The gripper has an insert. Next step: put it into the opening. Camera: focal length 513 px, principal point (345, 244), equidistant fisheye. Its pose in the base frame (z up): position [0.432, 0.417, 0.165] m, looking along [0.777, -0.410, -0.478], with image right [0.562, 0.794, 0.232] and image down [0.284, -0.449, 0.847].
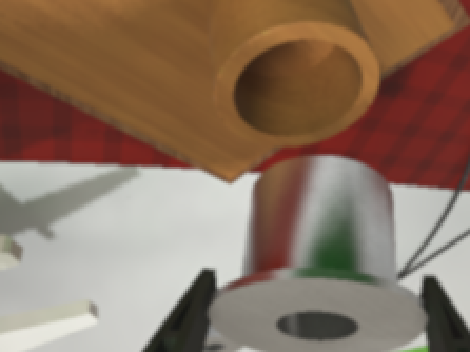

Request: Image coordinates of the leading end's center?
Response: (322, 201)

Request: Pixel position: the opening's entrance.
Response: (298, 91)

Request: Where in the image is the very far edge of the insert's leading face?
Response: (331, 237)

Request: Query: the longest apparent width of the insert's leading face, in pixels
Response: 142 px

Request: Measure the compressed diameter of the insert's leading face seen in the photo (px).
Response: 82 px

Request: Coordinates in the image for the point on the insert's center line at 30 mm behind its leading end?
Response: (317, 316)

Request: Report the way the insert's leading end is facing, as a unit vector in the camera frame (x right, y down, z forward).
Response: [0.01, -0.86, 0.50]

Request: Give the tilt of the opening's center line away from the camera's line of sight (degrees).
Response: 43.6°

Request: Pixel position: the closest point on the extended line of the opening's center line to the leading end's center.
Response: (322, 181)

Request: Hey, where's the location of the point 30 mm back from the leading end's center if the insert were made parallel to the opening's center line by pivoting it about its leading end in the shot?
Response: (351, 313)

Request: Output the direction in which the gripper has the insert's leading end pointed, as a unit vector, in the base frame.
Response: [0.15, 0.19, -0.97]

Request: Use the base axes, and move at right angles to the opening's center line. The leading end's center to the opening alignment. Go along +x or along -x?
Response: -x

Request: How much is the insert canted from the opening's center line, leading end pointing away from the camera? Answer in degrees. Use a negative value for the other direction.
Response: 2.4

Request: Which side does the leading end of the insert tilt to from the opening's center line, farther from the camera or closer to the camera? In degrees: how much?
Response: Farther, 2.4°

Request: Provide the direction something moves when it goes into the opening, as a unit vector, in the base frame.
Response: [0.00, 0.00, -1.00]

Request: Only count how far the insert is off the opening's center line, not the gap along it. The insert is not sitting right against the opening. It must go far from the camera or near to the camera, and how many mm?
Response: Near to the camera, by 8 mm.

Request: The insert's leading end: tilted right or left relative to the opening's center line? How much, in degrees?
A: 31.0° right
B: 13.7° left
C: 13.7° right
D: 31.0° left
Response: C

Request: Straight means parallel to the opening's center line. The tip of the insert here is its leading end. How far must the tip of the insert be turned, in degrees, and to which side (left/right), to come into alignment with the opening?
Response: 13.7 degrees, left
